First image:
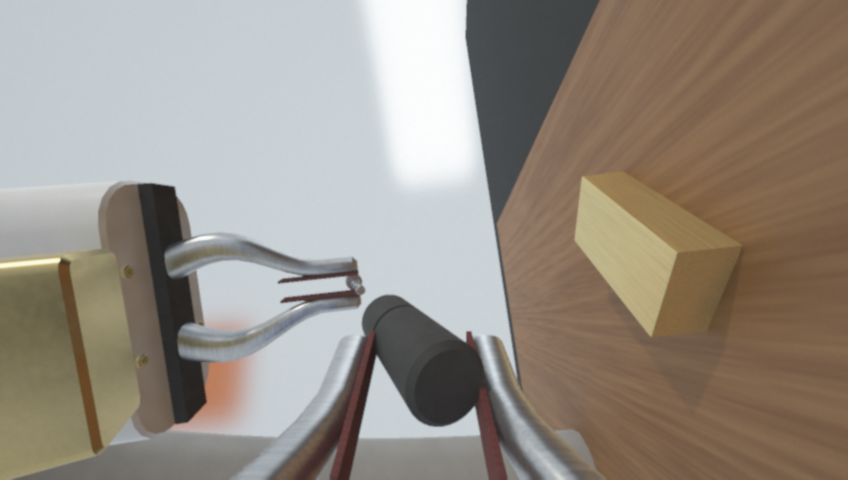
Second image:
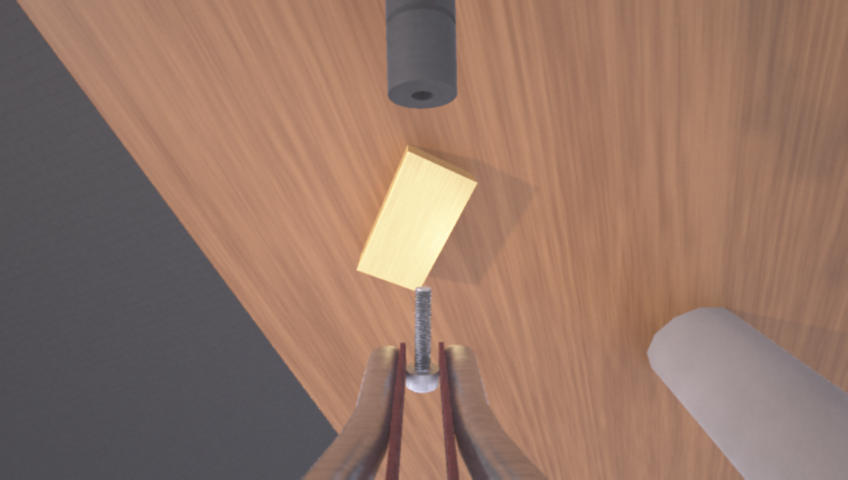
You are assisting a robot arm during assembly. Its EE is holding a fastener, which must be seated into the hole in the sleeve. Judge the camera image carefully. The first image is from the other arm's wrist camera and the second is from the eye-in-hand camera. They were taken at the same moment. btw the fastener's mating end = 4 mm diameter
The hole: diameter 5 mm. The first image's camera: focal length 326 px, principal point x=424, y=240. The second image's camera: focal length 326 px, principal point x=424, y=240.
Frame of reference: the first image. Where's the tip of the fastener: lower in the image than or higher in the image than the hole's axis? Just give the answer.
higher

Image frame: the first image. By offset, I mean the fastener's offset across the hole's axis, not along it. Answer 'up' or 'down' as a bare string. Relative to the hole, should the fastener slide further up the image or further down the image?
down

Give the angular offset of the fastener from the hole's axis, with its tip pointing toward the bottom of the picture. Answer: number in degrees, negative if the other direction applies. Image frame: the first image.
2

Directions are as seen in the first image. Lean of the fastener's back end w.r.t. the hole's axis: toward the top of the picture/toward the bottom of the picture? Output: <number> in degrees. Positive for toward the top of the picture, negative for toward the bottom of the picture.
2
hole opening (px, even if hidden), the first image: x=388, y=320
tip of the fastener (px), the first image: x=361, y=290
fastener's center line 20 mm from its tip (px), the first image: x=353, y=281
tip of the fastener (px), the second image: x=423, y=287
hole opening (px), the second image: x=422, y=95
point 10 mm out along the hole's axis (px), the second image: x=423, y=141
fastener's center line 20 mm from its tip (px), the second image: x=422, y=374
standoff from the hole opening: 42.9 mm
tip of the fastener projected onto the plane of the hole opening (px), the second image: x=418, y=95
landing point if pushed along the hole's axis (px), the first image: x=387, y=318

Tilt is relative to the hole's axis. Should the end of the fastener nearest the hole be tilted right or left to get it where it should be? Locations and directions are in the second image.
left

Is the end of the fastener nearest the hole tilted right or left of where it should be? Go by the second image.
right
